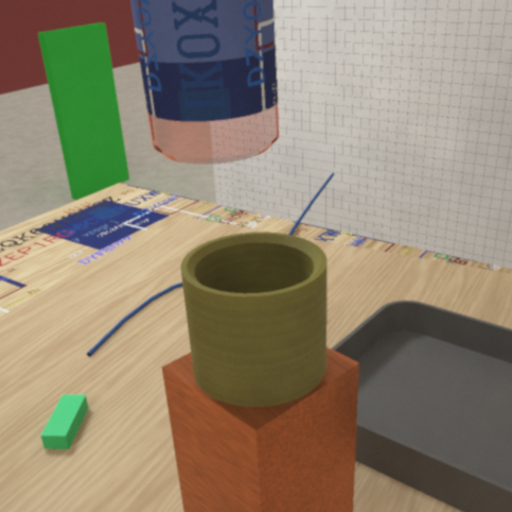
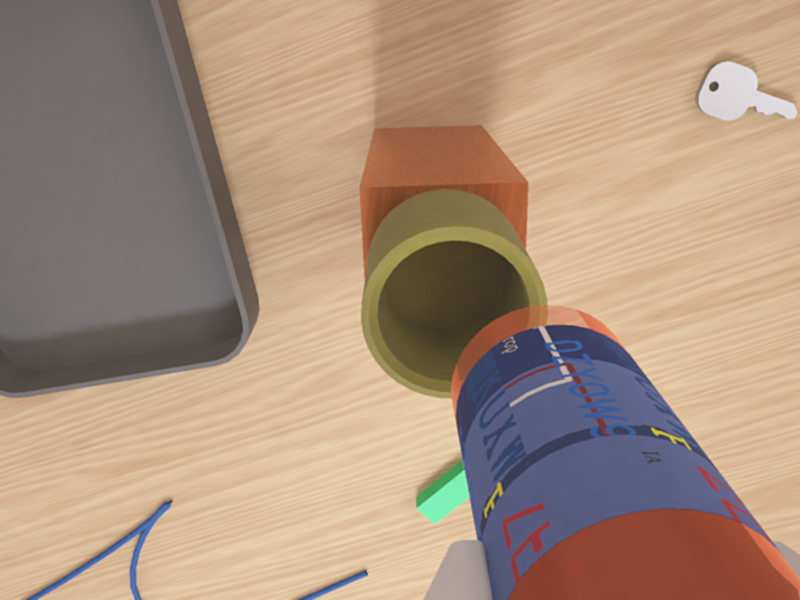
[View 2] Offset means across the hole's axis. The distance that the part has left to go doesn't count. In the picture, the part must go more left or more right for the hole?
More left
